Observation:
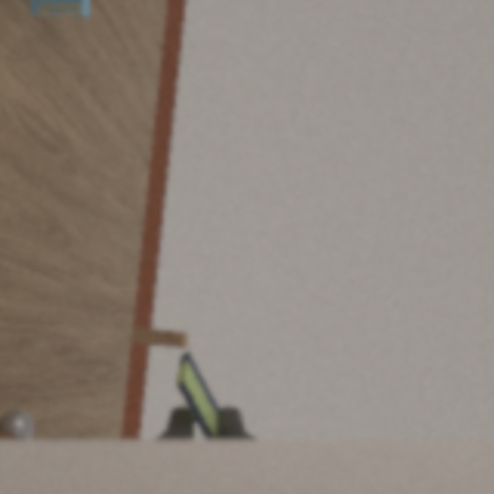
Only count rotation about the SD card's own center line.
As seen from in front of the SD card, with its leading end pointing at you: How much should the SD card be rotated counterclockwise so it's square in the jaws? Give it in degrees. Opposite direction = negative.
27
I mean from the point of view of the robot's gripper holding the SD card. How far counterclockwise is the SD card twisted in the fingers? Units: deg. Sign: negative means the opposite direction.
27
